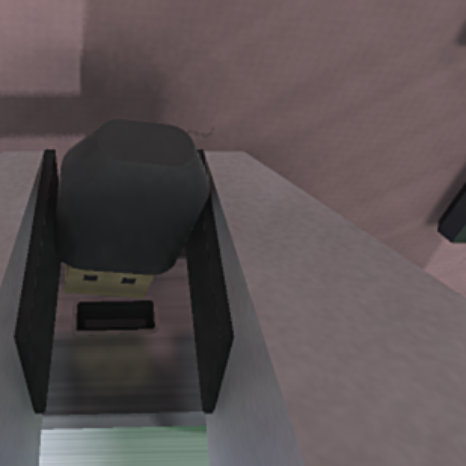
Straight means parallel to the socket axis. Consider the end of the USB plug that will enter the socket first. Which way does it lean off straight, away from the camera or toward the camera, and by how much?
Away from the camera, 7°

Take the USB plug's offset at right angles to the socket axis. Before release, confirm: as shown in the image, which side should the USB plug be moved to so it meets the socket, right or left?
Right

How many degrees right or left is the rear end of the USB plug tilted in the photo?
9° right.

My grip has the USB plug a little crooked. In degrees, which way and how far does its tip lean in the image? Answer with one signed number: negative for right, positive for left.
9°
